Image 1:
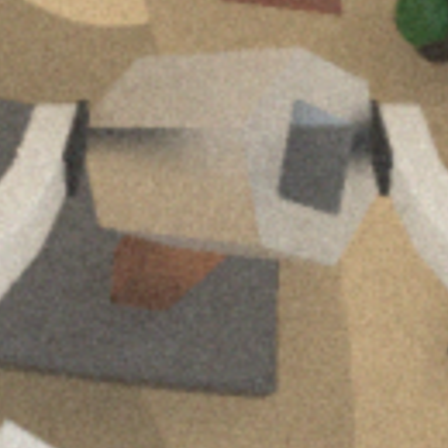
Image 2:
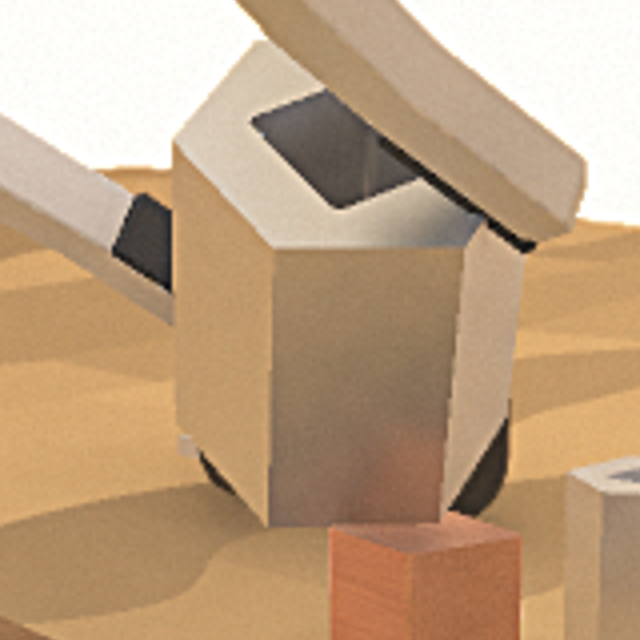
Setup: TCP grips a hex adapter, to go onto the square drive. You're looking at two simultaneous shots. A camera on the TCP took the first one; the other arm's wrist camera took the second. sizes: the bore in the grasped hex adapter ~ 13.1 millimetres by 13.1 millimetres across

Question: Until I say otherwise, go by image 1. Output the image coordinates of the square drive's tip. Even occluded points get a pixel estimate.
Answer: (222, 188)

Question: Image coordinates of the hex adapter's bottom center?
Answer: (153, 154)

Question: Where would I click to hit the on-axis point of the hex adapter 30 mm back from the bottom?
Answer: (302, 158)

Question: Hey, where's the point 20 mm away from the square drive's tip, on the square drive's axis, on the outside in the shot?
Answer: (264, 139)

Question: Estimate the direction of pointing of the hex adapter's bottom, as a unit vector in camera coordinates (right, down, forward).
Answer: [-0.71, 0.08, 0.70]

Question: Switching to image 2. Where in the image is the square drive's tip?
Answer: (425, 530)

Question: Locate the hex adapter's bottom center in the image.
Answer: (342, 421)

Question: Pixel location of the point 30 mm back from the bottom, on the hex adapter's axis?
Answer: (356, 163)

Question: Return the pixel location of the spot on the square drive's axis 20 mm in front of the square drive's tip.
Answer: (427, 302)

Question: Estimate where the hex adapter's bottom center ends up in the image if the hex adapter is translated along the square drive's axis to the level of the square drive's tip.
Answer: (343, 501)

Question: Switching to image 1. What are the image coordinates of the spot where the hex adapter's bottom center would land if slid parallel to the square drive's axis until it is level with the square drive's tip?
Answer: (141, 171)

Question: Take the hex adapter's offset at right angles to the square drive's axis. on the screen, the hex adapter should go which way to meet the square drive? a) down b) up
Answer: a

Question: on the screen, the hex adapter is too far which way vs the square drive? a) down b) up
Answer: b

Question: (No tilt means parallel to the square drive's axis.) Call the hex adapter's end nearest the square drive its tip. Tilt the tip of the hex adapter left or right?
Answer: Right

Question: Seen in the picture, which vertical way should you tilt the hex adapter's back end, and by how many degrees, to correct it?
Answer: Up, 18°
